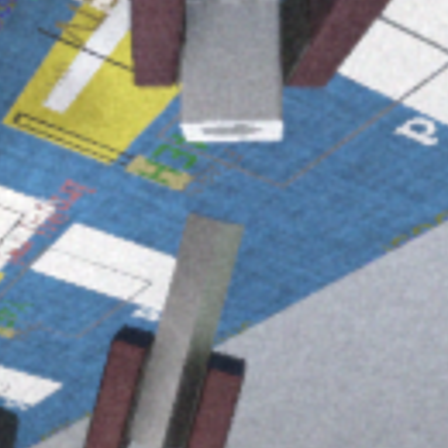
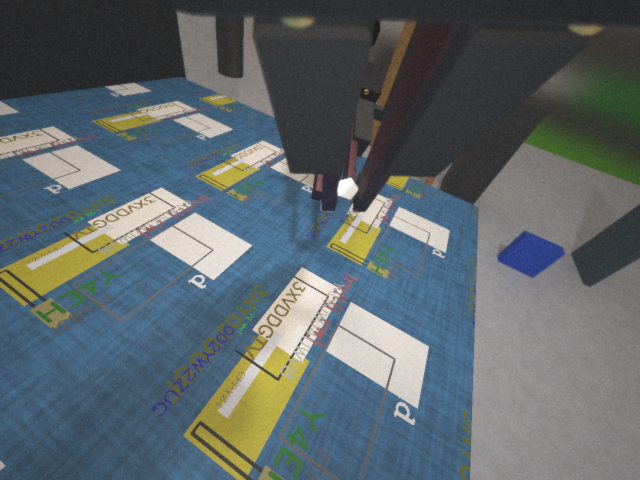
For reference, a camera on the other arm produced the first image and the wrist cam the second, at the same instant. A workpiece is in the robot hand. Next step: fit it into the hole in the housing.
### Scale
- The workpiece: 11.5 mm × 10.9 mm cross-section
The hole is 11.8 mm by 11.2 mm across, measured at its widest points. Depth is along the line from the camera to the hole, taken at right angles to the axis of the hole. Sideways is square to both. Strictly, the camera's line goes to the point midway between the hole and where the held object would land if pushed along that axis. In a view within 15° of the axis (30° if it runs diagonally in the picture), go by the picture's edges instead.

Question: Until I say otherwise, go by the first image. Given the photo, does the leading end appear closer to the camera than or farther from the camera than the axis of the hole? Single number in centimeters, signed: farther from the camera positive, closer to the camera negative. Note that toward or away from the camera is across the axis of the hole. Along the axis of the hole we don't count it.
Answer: +2.4
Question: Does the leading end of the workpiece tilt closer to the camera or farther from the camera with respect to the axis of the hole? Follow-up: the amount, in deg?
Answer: closer, 11 degrees
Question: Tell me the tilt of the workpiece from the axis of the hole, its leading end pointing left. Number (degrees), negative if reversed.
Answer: -15
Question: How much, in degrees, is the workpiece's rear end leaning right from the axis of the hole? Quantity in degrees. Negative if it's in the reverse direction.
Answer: -15
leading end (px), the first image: (214, 217)
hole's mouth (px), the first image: (232, 132)
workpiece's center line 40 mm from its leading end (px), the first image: (162, 411)
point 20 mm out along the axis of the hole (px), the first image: (233, 251)
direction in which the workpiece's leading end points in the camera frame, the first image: [0.25, -0.96, -0.10]
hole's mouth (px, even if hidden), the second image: (338, 191)
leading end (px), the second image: (339, 212)
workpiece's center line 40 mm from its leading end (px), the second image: (345, 192)
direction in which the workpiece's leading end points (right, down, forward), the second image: [-0.01, 0.15, 0.99]
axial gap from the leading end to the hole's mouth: 1.2 cm
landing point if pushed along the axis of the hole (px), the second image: (333, 218)
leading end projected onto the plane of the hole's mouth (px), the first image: (214, 156)
